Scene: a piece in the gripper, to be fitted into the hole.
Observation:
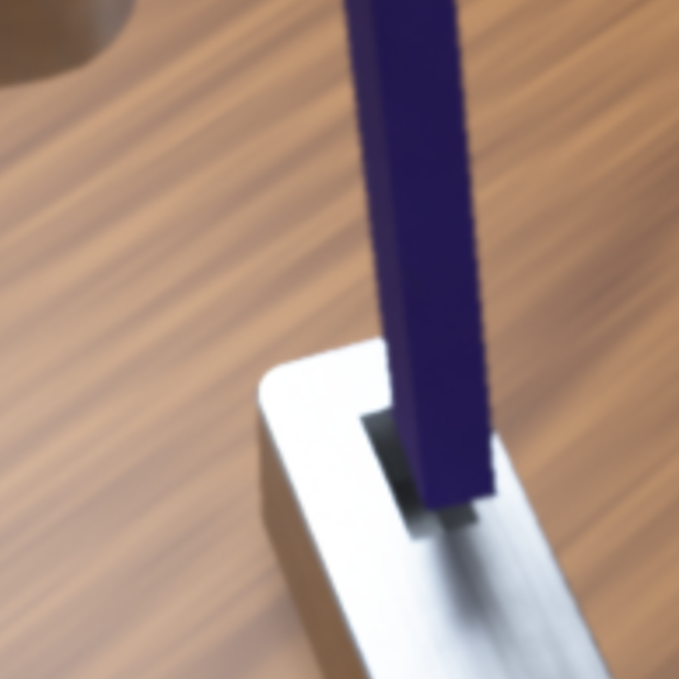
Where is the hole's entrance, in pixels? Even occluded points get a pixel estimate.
(417, 467)
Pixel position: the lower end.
(442, 453)
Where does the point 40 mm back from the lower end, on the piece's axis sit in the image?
(402, 50)
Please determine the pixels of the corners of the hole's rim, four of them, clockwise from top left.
(354, 414), (423, 394), (481, 522), (410, 543)
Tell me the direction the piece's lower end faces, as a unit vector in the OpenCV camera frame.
[0.11, 0.80, 0.60]
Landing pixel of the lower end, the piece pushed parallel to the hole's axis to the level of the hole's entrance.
(438, 505)
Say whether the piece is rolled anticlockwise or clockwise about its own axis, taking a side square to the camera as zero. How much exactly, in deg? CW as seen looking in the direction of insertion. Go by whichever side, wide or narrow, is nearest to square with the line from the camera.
Anticlockwise, 10 deg
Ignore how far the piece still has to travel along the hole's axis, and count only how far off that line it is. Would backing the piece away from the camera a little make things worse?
No
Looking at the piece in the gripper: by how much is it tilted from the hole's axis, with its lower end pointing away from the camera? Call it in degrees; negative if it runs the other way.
-17
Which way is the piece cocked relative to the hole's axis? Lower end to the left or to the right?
Right
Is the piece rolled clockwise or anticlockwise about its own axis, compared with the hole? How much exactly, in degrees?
Clockwise, 7 deg
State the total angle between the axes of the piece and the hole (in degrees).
19 deg
